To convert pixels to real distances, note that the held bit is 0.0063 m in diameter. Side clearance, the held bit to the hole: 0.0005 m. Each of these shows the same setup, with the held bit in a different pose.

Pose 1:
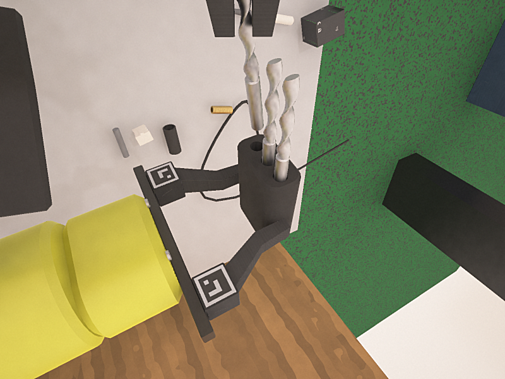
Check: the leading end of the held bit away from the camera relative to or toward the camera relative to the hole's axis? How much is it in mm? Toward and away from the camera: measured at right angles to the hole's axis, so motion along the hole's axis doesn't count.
away, 1.6 mm
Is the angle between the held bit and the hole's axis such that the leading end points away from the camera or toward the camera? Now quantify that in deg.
away, 12°
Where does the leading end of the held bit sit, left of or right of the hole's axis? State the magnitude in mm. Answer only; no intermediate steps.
right, 0.1 mm
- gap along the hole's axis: 12.3 mm

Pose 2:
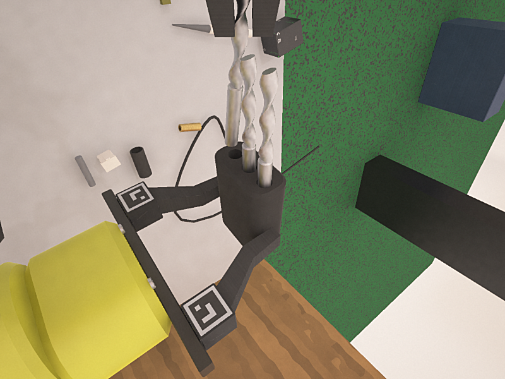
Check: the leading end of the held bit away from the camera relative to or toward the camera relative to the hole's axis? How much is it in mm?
away, 0.4 mm
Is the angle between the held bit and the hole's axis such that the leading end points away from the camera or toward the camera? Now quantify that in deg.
away, 5°
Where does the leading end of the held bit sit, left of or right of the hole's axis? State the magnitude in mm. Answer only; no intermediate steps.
left, 1.7 mm
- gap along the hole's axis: 7.0 mm

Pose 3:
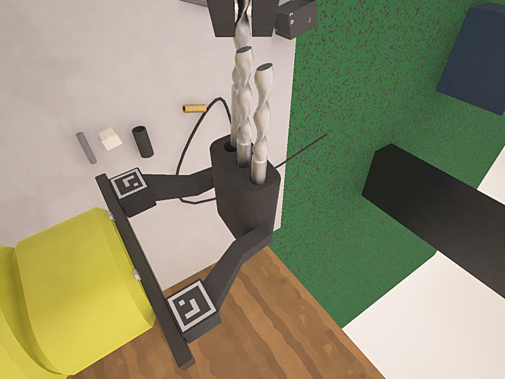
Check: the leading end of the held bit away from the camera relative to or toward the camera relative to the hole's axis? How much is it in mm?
away, 0.9 mm
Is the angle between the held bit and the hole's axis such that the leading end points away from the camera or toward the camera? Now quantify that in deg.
0°
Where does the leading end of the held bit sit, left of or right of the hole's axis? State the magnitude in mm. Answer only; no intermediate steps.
right, 3.0 mm
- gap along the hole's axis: 0.6 mm
